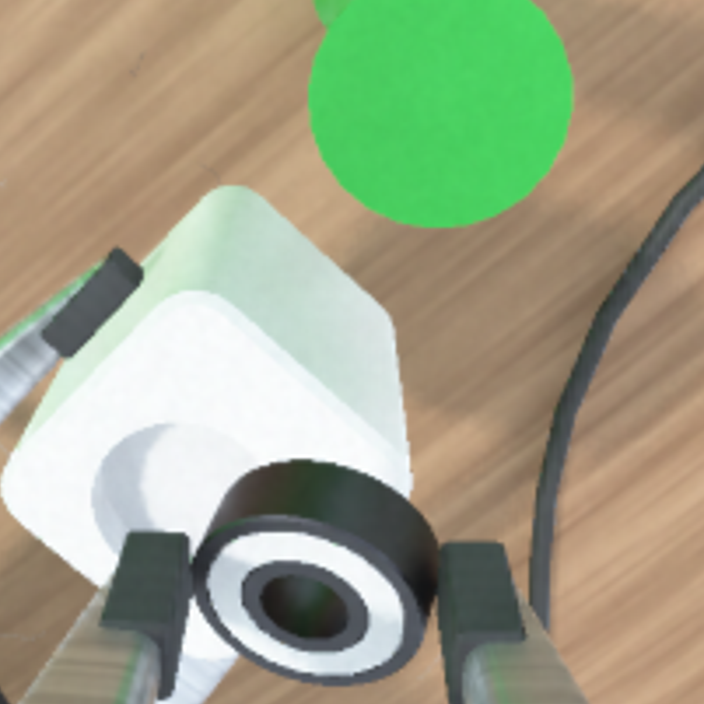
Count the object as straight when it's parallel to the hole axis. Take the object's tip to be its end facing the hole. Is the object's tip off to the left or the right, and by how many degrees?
The right, 12°

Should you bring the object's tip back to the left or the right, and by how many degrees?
The left, 12°

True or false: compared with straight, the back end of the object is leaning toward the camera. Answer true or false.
false

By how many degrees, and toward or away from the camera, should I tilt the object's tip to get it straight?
17 degrees, away from the camera.

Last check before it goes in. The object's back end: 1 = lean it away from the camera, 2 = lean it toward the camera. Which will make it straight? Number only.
2

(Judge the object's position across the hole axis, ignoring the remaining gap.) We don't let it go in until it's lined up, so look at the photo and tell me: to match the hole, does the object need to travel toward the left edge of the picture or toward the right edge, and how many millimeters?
Toward the left edge, 15.8 mm

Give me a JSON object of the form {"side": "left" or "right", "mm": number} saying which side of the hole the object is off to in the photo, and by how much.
{"side": "right", "mm": 15.8}

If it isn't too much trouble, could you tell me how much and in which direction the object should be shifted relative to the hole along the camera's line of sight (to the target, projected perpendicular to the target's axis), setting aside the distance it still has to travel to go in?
14.3 mm away from the camera
